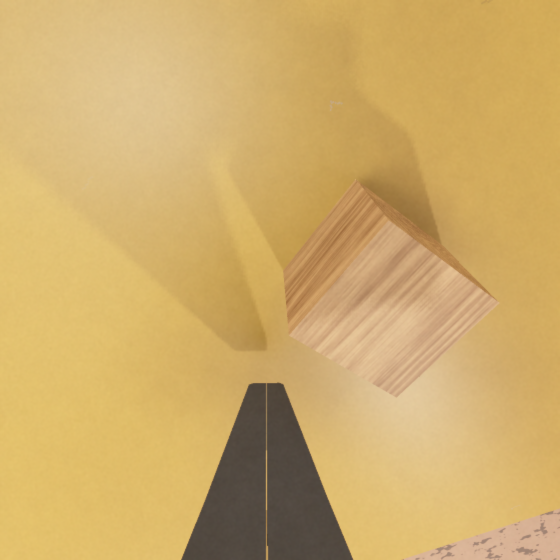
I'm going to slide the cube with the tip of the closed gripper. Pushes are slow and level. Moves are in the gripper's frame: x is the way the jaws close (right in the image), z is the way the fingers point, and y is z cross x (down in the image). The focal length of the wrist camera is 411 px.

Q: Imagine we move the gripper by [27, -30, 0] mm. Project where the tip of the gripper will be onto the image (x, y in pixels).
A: [360, 305]

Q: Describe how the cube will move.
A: It slides, and turns counterclockwise by about 30° (seen from above).

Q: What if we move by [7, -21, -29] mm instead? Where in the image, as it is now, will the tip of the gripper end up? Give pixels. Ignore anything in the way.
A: [296, 402]
